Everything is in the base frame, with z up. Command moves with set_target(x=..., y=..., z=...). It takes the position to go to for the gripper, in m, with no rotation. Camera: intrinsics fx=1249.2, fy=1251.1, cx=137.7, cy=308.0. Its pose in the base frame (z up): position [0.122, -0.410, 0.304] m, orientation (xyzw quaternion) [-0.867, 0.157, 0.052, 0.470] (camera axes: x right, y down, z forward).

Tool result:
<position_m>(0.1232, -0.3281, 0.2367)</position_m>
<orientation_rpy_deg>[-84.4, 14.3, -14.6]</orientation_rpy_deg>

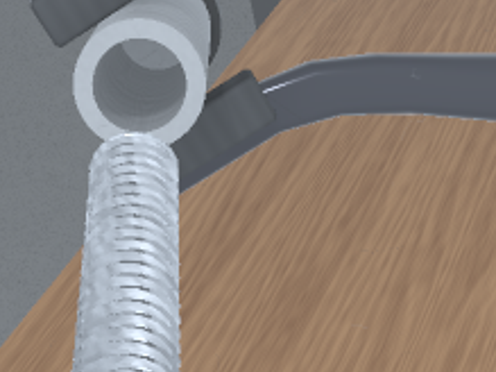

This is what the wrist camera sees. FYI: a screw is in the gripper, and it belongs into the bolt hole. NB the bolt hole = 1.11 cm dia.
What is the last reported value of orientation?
[-84.4, 14.3, -14.6]
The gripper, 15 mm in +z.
set_target(x=0.1232, y=-0.3281, z=0.2517)
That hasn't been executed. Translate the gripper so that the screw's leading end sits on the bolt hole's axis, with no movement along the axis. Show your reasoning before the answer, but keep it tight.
Now at (0.1232, -0.3281, 0.2367)
Move by (0.0015, 0.0012, 0.0062)
x: 0.1232 + 0.0015 = 0.1247
y: -0.3281 + 0.0012 = -0.3269
z: 0.2367 + 0.0062 = 0.2429
So: set_target(x=0.1247, y=-0.3269, z=0.2429)
